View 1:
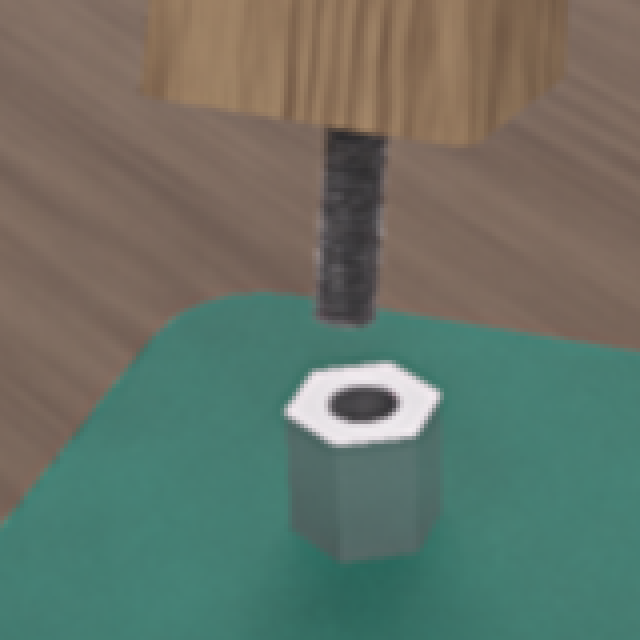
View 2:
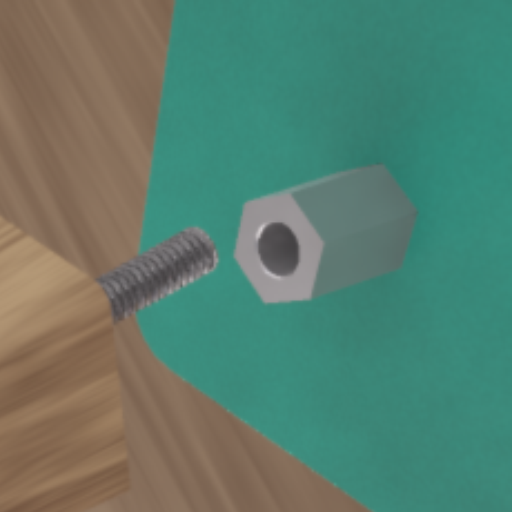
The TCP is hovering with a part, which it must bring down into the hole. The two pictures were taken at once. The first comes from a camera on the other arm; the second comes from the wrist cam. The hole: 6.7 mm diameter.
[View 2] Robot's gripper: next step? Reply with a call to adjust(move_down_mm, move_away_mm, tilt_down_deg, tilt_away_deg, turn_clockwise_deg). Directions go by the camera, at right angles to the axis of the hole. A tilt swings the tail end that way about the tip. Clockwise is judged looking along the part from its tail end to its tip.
adjust(3.0, 2.3, -10, -9, 0)
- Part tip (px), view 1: (345, 318)
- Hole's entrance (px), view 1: (363, 403)
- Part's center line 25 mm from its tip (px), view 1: (361, 51)
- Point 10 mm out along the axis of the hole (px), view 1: (360, 312)
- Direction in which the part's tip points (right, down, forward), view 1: [-0.09, 0.94, 0.33]
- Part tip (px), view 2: (202, 248)
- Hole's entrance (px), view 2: (276, 250)
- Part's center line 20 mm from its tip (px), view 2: (54, 329)
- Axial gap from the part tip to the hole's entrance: 12 mm
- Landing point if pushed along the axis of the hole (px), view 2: (283, 221)
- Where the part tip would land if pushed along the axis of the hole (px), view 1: (348, 424)
